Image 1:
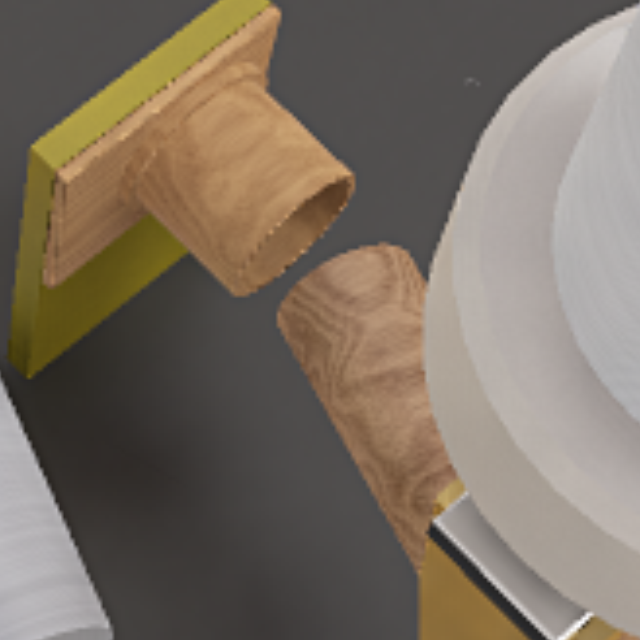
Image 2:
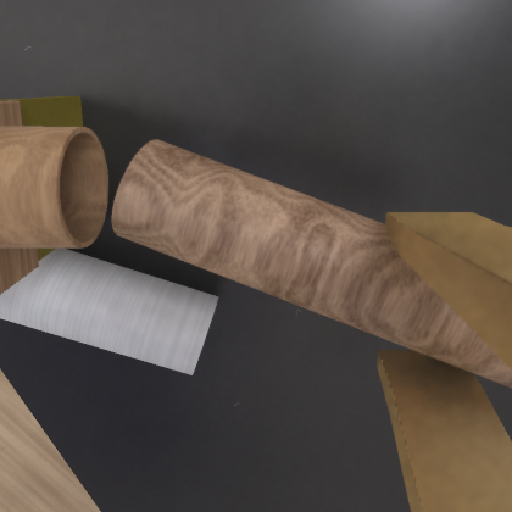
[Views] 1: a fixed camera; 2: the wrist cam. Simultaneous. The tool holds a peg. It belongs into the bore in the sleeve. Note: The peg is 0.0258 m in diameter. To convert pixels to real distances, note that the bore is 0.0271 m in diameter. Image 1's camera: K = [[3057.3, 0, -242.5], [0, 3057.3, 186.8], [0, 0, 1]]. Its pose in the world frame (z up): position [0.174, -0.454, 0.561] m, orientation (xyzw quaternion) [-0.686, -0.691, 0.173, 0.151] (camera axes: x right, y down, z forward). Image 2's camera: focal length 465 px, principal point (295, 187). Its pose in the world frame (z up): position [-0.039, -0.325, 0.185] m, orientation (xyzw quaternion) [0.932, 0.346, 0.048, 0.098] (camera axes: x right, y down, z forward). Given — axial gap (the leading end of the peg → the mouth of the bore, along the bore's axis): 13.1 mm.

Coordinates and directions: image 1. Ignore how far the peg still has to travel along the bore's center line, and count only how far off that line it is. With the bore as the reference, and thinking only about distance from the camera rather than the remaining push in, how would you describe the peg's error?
Further from the camera than the target
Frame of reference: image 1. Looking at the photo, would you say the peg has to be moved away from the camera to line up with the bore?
No
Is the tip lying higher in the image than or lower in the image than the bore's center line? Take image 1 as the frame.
lower
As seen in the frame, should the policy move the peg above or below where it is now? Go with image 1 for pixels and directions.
Above
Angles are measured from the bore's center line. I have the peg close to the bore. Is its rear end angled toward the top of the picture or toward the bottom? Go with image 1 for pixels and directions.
Bottom
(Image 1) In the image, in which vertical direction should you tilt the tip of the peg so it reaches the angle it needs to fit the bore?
Down
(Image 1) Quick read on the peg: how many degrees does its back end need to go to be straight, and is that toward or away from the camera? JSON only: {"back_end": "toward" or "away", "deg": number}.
{"back_end": "away", "deg": 16}
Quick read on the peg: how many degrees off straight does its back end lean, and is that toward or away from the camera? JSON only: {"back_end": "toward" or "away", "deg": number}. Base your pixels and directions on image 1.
{"back_end": "toward", "deg": 16}
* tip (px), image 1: (344, 291)
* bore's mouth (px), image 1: (294, 236)
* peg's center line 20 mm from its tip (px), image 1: (396, 382)
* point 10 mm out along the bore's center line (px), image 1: (334, 275)
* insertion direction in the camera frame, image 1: [-0.64, -0.68, 0.36]
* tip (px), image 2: (140, 187)
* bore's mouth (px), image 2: (85, 187)
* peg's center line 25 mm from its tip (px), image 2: (233, 223)
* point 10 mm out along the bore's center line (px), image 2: (126, 187)
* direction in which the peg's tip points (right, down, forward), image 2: [-0.94, -0.35, 0.06]
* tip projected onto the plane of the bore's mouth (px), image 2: (88, 187)
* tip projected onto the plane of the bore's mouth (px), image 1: (291, 240)
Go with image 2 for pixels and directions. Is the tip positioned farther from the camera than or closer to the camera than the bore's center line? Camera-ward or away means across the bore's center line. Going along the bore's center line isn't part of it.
farther
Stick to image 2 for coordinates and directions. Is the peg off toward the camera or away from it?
away
